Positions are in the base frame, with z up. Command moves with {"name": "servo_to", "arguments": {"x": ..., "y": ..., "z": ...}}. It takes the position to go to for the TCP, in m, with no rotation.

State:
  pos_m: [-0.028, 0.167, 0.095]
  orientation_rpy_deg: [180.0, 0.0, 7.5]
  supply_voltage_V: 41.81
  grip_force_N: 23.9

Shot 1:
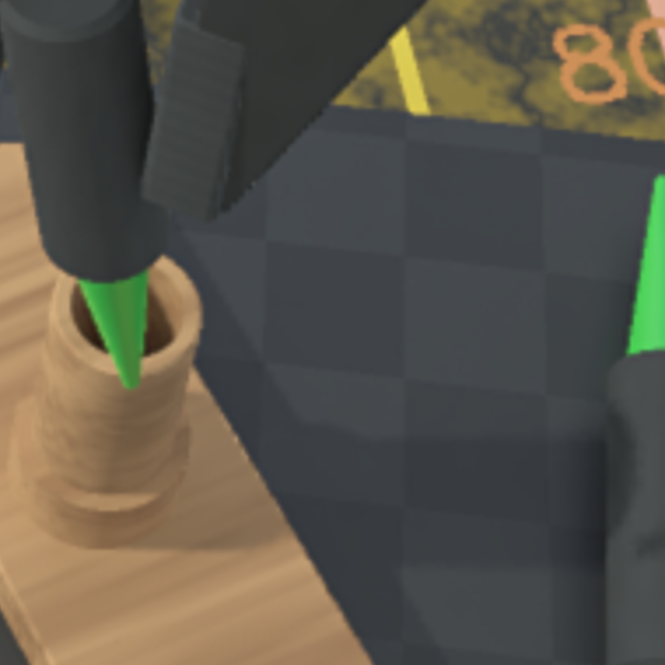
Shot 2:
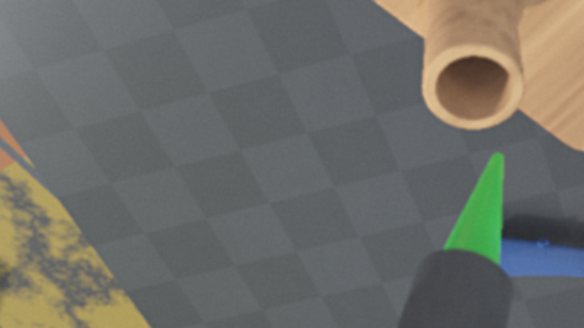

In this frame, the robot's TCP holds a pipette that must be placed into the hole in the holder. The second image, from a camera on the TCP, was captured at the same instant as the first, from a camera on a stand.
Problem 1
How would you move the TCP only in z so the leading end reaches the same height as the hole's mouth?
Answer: {"name": "servo_to", "arguments": {"x": -0.028, "y": 0.167, "z": 0.091}}
